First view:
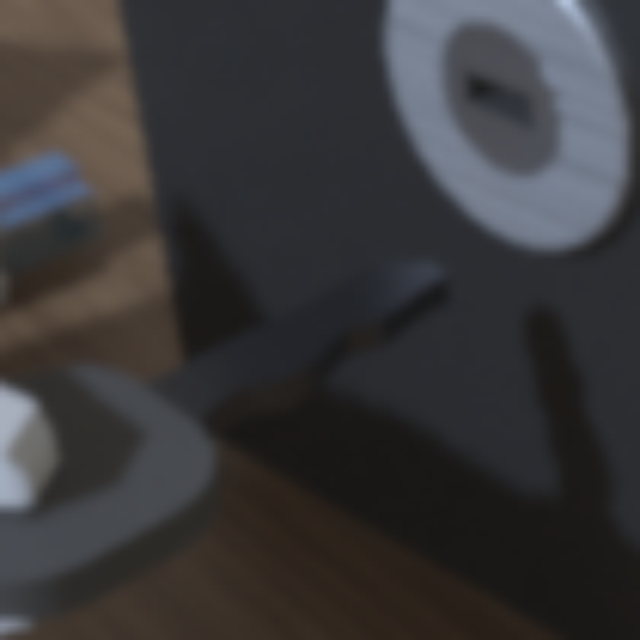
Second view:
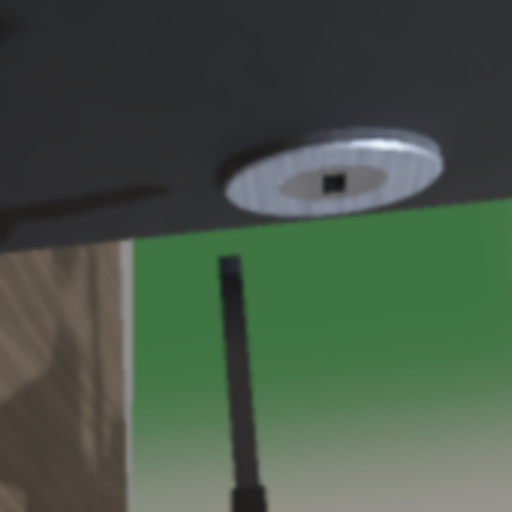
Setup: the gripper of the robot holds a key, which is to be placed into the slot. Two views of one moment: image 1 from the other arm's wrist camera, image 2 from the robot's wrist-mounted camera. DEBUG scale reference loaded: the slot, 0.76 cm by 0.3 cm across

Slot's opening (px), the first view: (500, 99)
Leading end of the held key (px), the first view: (440, 281)
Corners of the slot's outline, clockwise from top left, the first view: (464, 69), (533, 96), (535, 130), (467, 102)
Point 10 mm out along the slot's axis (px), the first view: (410, 147)
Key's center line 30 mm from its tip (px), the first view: (131, 442)
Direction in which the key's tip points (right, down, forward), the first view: [0.70, -0.43, 0.57]
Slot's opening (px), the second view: (333, 183)
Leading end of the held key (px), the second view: (229, 258)
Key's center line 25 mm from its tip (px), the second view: (246, 476)
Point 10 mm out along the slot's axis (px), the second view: (343, 263)
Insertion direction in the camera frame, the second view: [-0.11, -0.91, 0.40]
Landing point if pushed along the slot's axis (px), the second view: (224, 194)
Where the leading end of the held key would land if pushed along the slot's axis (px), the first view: (507, 241)
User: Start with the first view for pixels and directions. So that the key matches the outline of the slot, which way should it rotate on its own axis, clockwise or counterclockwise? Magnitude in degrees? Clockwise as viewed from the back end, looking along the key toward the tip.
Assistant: Counterclockwise, 3°
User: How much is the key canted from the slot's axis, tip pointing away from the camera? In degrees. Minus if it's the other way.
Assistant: -3
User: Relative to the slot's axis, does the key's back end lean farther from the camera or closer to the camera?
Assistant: Farther
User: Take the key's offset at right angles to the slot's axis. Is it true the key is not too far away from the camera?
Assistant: No
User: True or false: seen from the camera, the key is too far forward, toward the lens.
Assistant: False
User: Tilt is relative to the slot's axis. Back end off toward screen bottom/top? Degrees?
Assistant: Toward screen top, 2°
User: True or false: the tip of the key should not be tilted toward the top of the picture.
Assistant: False
